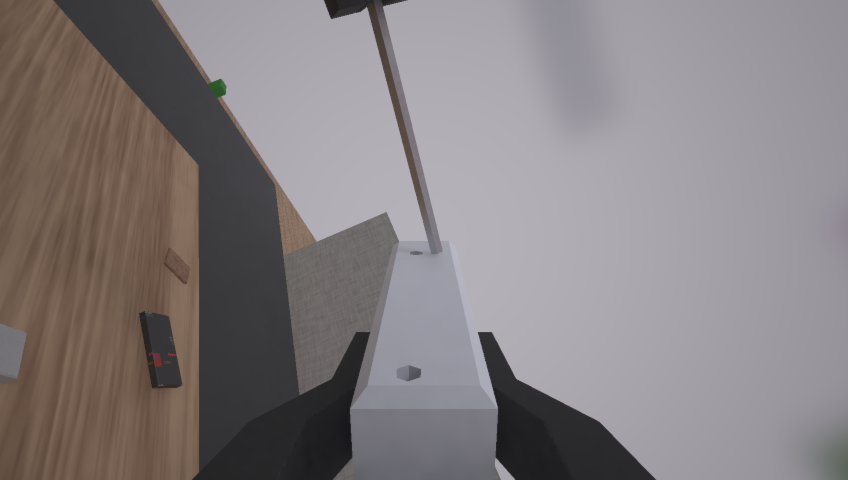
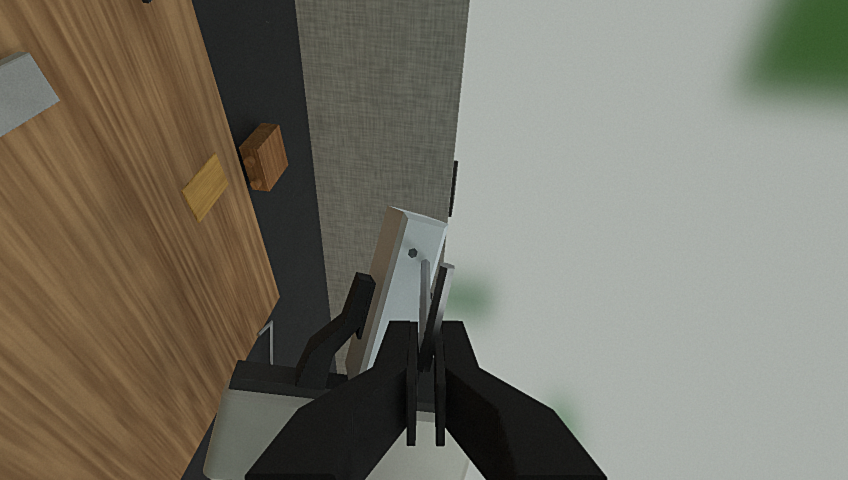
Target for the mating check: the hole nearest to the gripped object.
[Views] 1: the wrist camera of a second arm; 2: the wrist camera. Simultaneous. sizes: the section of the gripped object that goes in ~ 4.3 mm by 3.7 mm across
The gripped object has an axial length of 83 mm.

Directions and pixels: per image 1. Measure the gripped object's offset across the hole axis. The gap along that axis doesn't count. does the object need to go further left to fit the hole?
yes
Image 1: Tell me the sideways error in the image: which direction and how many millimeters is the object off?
Right, 7 mm
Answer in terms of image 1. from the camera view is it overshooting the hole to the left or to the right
to the right
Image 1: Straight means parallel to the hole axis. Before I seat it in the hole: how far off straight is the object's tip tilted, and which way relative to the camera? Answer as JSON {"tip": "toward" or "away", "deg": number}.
{"tip": "away", "deg": 12}
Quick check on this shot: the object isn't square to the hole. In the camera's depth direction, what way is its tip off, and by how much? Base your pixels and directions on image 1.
Away from the camera, 12°
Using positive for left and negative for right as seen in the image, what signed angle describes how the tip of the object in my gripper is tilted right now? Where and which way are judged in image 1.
-13°
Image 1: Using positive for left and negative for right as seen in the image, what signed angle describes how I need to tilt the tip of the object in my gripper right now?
13°
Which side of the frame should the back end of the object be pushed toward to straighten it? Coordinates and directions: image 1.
Right
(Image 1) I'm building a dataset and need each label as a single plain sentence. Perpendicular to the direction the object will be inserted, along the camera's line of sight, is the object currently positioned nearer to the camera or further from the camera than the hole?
It is positioned nearer to the camera.
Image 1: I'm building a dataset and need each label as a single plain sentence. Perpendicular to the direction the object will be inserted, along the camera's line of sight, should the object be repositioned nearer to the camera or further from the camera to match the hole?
It should be repositioned further from the camera.
